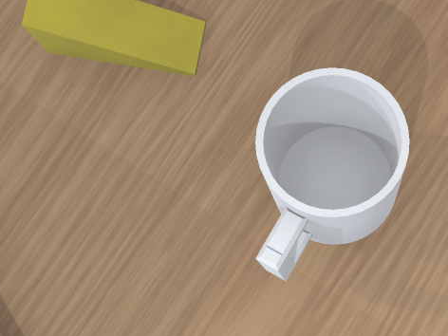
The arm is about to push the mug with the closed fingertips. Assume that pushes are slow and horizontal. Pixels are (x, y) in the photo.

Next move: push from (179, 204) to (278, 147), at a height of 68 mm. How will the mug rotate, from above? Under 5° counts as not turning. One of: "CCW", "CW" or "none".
CW
